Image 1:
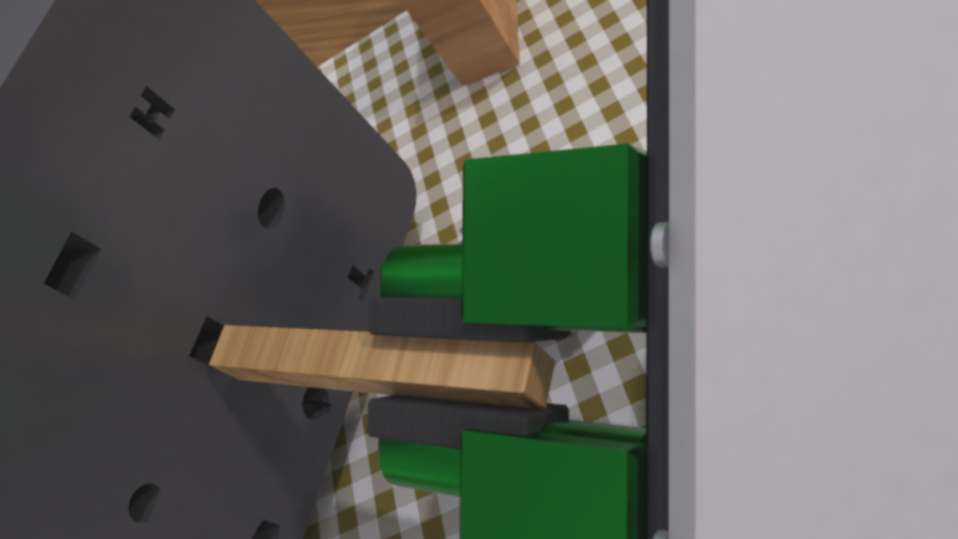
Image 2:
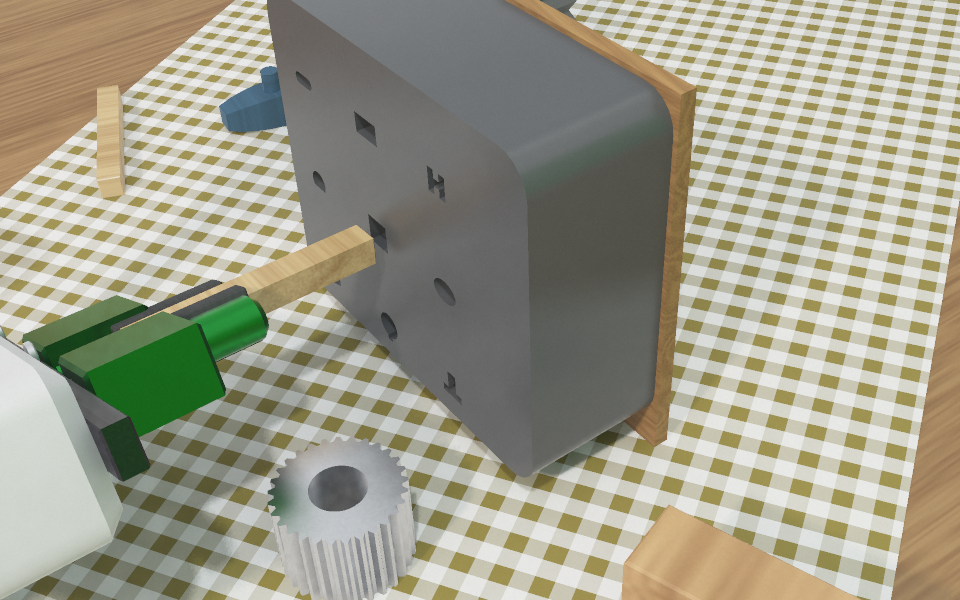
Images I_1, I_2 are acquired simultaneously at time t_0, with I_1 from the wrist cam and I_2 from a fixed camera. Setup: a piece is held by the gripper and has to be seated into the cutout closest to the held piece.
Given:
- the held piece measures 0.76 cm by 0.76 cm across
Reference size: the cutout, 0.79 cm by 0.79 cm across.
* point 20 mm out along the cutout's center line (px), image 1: (293, 352)
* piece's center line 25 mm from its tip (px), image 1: (333, 360)
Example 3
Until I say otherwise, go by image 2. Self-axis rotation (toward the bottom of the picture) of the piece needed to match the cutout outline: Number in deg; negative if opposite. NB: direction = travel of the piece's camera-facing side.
1
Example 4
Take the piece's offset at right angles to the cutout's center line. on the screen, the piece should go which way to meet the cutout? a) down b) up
b
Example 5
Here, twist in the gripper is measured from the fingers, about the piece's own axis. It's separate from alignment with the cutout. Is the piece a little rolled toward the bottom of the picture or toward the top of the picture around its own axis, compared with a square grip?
down
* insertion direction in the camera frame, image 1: [-0.85, -0.02, 0.53]
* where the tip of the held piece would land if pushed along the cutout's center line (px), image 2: (377, 238)
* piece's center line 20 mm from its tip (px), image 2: (297, 274)
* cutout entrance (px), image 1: (213, 344)
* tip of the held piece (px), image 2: (367, 243)
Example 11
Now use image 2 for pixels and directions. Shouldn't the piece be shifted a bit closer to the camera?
Yes
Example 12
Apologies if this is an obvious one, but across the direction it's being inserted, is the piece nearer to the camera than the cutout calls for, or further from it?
further
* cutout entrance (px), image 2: (378, 233)
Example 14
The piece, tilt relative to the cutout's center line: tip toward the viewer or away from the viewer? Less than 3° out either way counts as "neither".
neither
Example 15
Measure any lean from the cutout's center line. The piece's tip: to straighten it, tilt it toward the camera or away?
Toward, by 2°.
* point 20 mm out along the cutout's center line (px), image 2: (307, 265)
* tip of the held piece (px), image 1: (230, 352)
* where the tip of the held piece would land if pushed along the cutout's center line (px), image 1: (219, 351)
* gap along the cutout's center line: 0.30 cm
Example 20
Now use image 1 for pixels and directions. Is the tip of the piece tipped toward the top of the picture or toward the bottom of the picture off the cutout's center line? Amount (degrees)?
1° down
